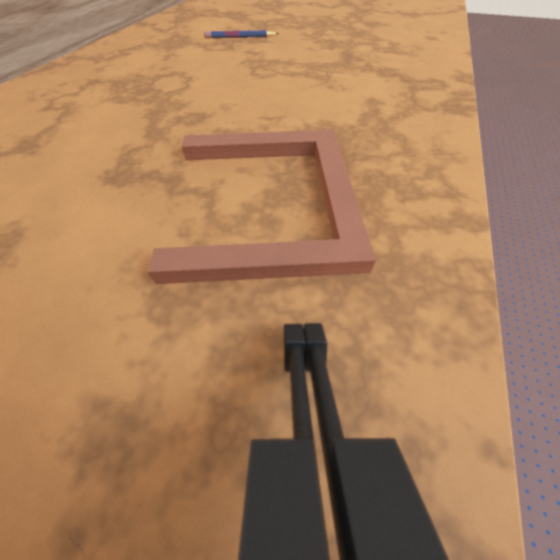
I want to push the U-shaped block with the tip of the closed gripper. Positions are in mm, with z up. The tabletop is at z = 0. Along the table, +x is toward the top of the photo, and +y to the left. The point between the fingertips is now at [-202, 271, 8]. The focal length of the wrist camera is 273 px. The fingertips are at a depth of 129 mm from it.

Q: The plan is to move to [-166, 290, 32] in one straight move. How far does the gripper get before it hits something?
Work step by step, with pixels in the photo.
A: Path of the gripper's tip: [302, 337] to [263, 245]
Height above the table: 8 mm to 32 mm
Nothing is in the way.
Answer: All the way

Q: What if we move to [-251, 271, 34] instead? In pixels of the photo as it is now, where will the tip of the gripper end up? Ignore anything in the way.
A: [316, 459]

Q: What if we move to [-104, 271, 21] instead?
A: [296, 183]
